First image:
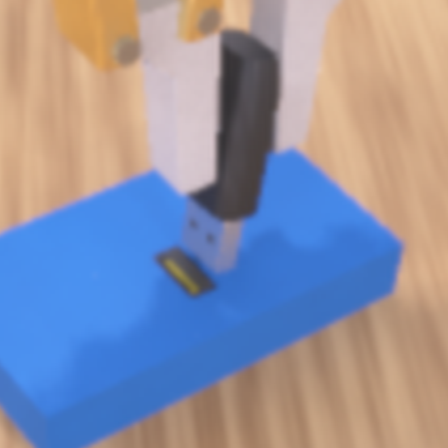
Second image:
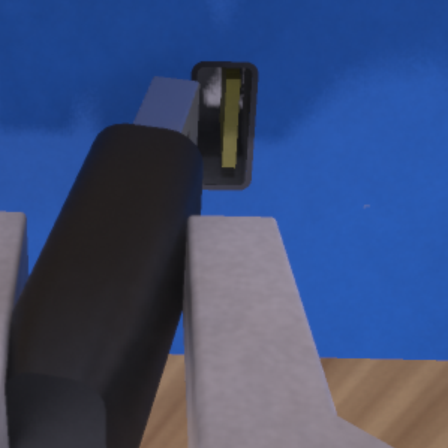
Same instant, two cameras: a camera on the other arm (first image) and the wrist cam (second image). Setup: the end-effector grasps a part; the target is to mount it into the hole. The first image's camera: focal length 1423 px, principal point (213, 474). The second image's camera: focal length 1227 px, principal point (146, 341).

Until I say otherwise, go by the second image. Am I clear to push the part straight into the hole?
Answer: No. Tilt the part's rear end 11° to the right and 5° toward the viewer, pivoting on its tip. Shift the part 4.6 mm to the right and 0.8 mm away from the viewer. Then push it straight in.
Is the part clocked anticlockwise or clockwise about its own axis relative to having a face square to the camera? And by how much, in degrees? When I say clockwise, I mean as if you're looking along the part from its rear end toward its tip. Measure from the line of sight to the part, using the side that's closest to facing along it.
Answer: 17° anticlockwise
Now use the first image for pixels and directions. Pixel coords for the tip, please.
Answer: (206, 255)
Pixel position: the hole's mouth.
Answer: (185, 271)
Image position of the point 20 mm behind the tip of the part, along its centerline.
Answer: (223, 160)
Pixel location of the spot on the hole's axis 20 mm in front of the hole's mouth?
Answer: (189, 188)
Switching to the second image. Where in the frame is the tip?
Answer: (175, 132)
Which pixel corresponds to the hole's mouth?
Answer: (222, 127)
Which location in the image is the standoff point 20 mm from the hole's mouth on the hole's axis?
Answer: (227, 233)
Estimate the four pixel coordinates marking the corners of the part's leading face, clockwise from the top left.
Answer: (153, 74), (200, 80), (195, 187), (151, 181)
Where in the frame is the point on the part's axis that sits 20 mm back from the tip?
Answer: (127, 255)
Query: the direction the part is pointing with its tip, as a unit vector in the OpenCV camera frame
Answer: [0.22, -0.65, 0.73]
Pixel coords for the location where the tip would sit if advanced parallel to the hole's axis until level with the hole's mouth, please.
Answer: (175, 122)
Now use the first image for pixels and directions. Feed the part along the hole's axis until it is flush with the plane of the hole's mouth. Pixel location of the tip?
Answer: (206, 264)
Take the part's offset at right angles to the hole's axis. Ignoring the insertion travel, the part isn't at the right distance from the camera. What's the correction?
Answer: Bring it closer to the camera.
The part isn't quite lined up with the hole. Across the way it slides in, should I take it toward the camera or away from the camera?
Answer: toward
